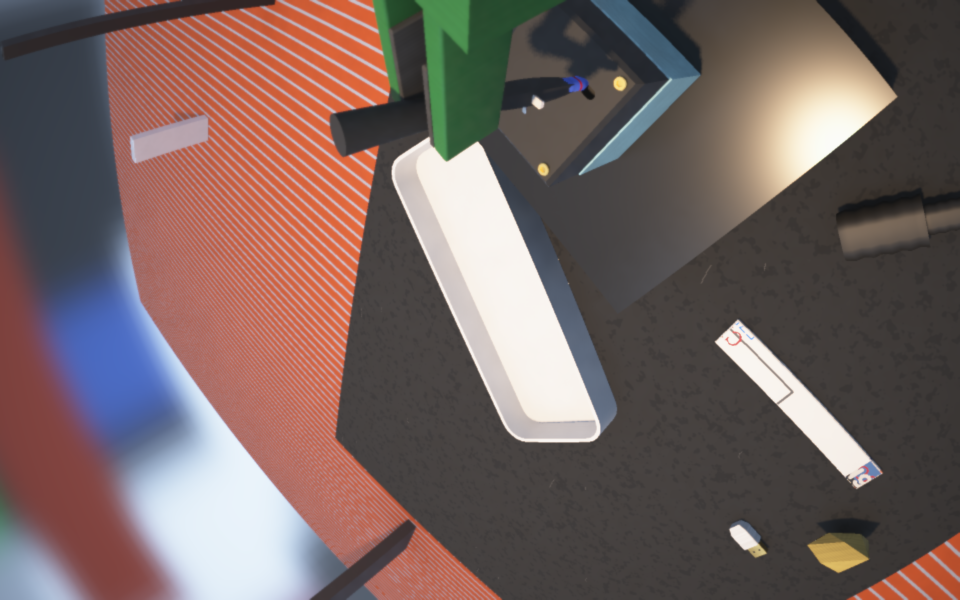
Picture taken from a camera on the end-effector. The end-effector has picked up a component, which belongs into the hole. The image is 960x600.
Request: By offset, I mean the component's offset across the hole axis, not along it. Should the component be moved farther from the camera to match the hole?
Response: Yes

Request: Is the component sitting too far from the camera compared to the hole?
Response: No

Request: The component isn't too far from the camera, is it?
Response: No, it isn't.

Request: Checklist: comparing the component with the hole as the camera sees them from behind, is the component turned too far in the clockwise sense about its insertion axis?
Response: No

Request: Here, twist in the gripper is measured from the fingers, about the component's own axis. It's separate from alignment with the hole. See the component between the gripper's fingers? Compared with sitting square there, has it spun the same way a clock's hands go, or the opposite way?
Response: It has spun the opposite way to a clock's hands, by 21.6°.

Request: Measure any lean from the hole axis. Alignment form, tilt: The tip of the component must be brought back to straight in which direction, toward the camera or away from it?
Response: The tip must be brought back 20.7° away from the camera.

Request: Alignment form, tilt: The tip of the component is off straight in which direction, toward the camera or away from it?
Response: The tip is off straight by 20.7° toward the camera.

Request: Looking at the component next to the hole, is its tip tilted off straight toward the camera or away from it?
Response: Its tip is tilted off toward the camera.

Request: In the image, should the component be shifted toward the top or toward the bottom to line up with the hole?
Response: Toward the bottom

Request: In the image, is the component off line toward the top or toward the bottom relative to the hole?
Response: Toward the top

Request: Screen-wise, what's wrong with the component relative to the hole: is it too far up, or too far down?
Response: It's too far up on the screen.
